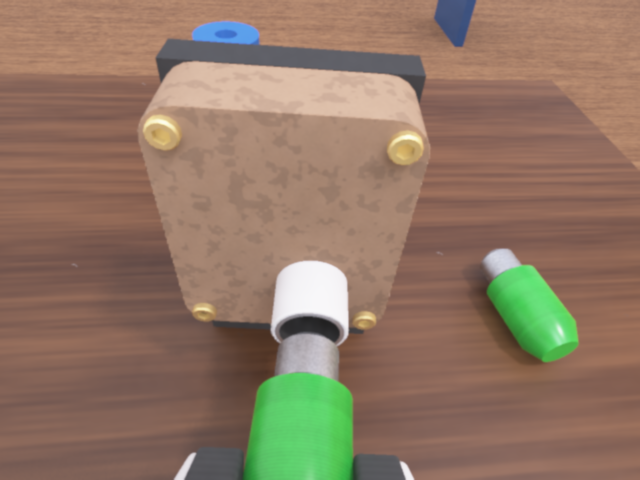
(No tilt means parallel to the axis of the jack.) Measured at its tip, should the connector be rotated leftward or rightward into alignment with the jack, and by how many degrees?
Leftward, 2°
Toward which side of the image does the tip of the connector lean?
Right
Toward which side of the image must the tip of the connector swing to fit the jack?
Left
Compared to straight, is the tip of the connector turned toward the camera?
No
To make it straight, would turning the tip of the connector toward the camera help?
Yes
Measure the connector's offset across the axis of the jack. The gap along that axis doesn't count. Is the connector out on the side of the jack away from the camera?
Yes
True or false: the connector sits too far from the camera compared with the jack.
True
